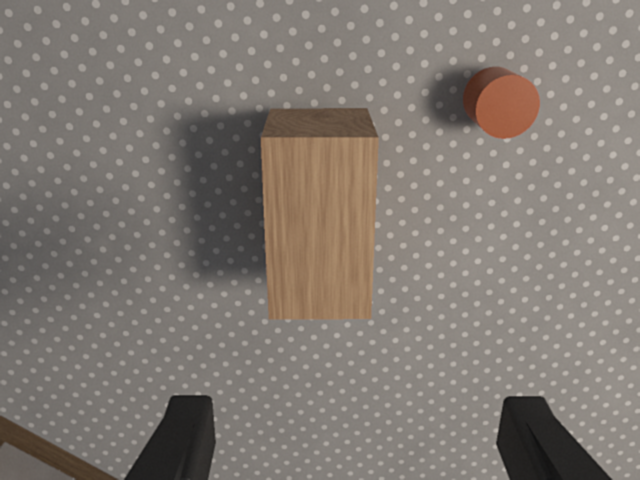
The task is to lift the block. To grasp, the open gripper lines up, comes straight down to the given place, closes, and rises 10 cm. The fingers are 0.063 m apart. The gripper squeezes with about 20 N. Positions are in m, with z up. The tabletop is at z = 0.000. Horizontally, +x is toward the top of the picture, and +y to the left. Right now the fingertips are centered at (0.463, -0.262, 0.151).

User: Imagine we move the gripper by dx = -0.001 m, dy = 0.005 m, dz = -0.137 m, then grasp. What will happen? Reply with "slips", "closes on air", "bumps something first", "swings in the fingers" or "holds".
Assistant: holds

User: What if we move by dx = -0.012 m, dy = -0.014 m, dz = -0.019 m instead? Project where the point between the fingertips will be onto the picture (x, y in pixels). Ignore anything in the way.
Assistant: (404, 406)

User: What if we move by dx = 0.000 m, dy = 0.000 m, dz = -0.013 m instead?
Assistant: (353, 383)

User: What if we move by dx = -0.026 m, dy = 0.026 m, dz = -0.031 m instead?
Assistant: (255, 417)
